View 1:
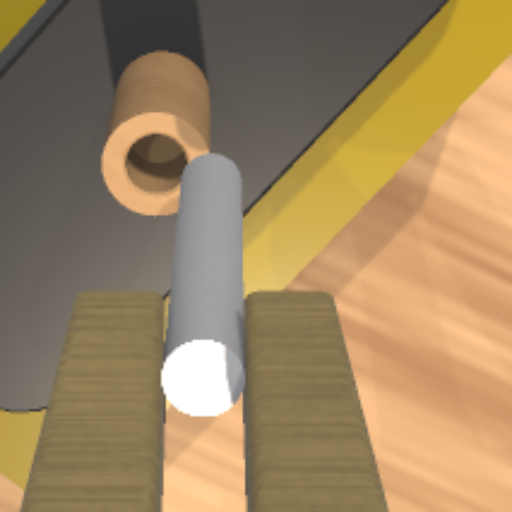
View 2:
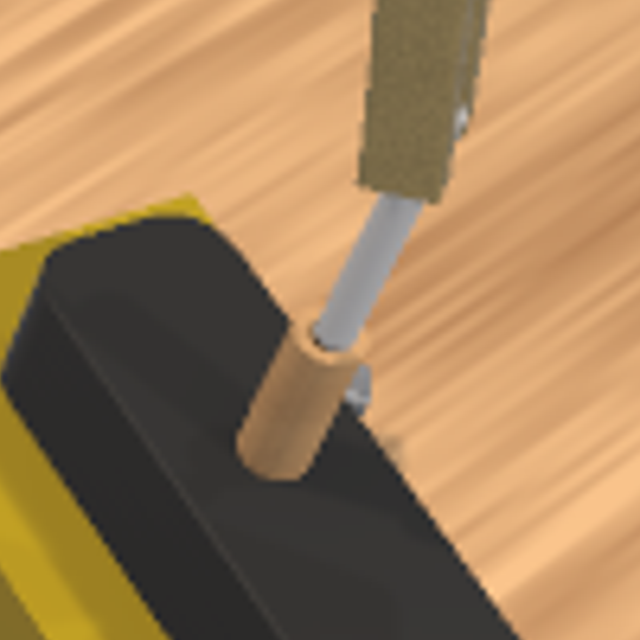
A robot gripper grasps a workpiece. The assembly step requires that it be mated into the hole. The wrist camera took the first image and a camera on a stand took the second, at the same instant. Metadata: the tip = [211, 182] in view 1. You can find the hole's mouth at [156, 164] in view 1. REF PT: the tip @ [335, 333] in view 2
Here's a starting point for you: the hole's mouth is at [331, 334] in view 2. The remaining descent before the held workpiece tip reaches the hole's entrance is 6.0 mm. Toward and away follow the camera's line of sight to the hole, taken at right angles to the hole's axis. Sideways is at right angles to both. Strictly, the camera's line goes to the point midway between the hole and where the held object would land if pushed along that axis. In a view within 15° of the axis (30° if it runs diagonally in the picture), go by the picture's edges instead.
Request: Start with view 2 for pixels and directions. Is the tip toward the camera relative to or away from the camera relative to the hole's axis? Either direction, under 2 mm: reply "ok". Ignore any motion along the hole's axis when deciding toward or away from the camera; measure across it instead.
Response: Toward

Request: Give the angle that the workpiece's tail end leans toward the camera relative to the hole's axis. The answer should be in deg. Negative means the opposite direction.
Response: -0.9
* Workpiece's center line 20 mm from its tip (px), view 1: [208, 255]
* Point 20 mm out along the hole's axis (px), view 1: [149, 233]
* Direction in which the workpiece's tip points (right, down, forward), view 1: [0.02, -0.26, 0.97]
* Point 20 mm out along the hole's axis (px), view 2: [377, 239]
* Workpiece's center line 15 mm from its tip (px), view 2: [371, 261]
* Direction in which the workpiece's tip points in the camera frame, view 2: [-0.12, 0.62, 0.77]
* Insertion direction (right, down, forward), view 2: [-0.11, 0.61, 0.78]
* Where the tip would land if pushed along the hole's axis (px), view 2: [321, 361]
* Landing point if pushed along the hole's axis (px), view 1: [211, 163]

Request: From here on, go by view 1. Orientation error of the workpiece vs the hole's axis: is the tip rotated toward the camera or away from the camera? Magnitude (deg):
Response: 0.0°
